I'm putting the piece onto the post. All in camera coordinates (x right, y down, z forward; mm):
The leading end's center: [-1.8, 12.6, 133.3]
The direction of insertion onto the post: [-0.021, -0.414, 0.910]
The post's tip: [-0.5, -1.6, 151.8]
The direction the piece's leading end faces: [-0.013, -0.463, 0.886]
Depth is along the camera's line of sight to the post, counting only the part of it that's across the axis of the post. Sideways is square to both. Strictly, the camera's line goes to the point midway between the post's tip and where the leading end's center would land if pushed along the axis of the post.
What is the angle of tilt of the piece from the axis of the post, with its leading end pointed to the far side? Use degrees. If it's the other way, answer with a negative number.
-3.1
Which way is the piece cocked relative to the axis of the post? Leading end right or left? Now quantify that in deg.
0.5° right
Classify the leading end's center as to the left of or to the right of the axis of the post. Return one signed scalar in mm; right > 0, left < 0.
-1.9
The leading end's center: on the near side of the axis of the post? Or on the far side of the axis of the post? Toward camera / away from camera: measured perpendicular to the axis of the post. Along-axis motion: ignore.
far side
